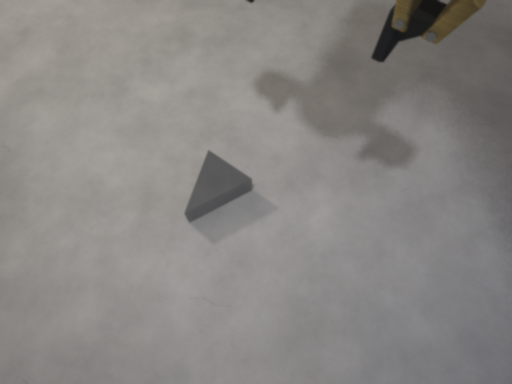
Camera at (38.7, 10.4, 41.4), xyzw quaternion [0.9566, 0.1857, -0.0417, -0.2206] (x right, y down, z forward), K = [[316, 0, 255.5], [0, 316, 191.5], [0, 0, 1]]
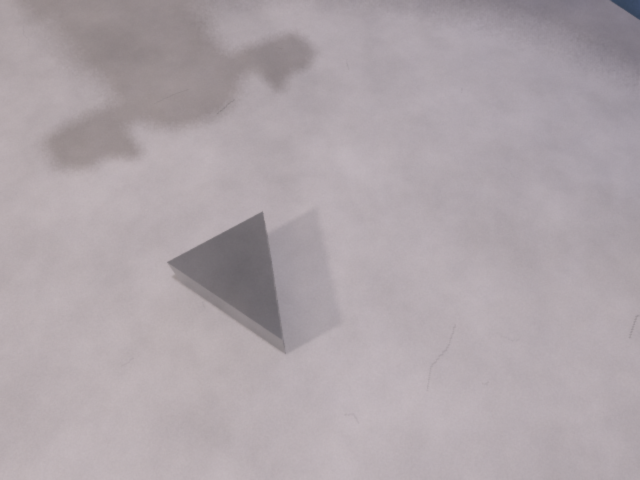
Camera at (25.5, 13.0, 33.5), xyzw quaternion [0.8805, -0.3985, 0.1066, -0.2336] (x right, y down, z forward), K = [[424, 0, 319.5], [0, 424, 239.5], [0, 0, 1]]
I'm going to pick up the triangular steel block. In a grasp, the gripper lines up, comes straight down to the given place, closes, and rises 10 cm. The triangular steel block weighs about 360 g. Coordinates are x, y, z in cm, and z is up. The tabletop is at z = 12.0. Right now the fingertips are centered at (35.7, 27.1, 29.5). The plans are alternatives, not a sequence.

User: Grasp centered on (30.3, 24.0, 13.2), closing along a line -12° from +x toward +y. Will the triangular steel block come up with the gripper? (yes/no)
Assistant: yes

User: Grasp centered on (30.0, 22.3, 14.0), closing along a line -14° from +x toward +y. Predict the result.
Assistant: It's held firmly, and lifts cleanly.

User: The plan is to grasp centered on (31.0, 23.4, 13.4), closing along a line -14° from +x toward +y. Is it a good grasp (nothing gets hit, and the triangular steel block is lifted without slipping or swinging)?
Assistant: Yes

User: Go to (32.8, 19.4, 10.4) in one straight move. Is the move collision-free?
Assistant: No

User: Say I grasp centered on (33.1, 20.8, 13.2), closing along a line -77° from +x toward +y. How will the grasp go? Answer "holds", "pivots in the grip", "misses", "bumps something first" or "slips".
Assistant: slips

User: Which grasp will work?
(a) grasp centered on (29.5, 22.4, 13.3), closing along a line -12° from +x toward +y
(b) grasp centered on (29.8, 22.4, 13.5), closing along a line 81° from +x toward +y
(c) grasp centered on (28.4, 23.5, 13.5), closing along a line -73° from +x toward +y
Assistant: (a)

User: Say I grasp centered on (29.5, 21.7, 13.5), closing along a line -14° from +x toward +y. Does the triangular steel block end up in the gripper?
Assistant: Yes

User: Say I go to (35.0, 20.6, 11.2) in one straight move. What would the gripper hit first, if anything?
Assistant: The triangular steel block

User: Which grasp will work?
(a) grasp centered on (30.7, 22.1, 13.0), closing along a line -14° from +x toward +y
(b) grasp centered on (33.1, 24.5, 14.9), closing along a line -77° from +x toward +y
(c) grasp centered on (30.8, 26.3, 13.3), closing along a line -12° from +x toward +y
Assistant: (a)
